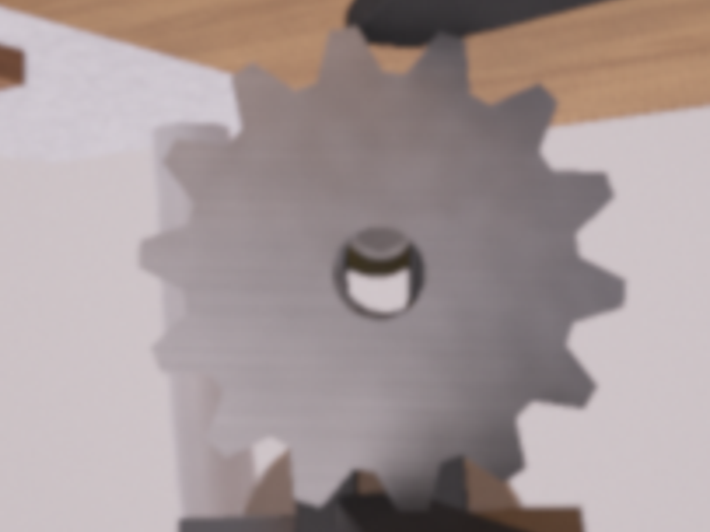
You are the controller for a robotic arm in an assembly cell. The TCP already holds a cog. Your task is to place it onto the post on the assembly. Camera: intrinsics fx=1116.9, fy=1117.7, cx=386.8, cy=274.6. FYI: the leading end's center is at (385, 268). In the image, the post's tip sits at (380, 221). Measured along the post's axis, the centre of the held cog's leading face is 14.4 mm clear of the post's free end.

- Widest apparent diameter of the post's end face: 59 px
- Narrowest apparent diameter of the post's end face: 59 px
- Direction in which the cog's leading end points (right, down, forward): [0.07, -0.06, 1.00]
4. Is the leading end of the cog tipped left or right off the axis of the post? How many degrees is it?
Right, 5°
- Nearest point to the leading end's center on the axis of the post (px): (381, 220)
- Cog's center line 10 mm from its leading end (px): (379, 273)
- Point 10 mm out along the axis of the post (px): (381, 220)
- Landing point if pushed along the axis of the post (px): (383, 264)
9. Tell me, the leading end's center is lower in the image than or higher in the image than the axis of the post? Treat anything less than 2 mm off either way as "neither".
Lower
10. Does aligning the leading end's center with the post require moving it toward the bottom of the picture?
No
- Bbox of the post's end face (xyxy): [350, 192, 409, 251]
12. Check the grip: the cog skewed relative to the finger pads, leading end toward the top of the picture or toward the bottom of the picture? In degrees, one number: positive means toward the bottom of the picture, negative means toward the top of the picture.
-3
